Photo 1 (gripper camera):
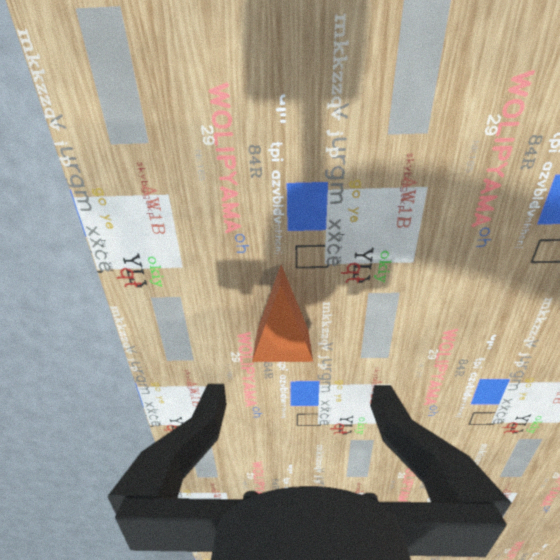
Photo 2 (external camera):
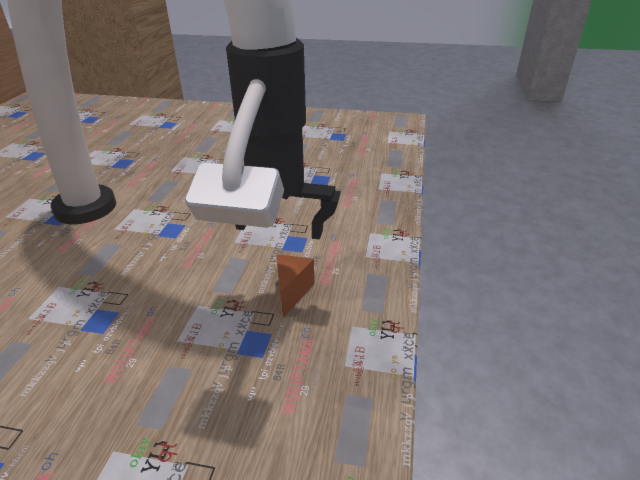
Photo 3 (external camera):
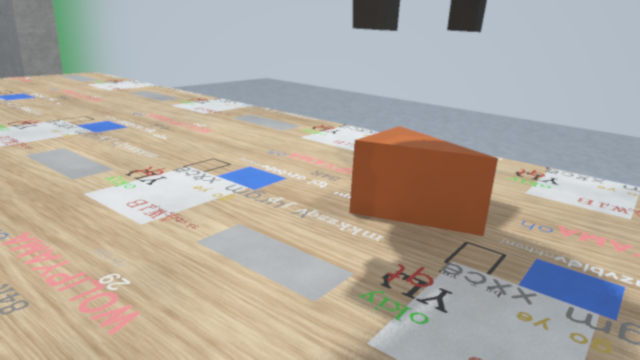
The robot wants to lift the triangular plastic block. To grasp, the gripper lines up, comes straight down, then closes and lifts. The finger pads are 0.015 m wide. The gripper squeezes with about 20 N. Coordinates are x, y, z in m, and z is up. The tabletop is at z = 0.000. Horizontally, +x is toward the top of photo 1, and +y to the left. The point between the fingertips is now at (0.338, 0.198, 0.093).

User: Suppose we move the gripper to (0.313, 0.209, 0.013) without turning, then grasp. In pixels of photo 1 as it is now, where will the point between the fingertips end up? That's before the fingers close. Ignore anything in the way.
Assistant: (278, 340)

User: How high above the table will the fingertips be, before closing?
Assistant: 0.013 m

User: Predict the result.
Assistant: It's held firmly, and lifts cleanly.
